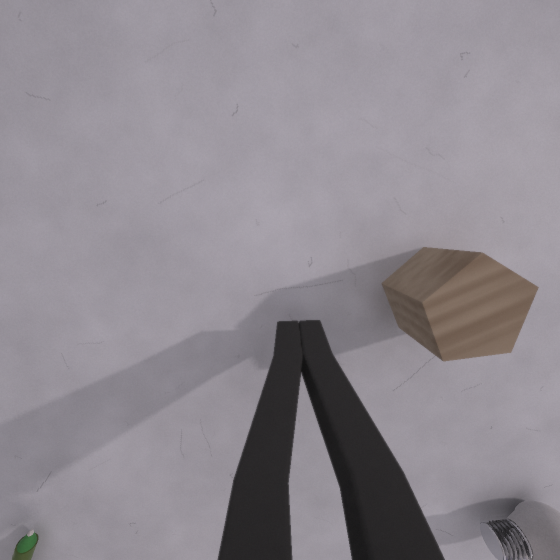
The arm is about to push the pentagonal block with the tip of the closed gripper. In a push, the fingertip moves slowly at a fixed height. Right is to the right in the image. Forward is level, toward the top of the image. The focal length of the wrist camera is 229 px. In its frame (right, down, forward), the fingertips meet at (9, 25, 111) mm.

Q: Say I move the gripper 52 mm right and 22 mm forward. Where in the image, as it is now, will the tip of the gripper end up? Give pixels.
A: (408, 288)

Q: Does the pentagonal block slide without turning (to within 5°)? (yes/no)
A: no
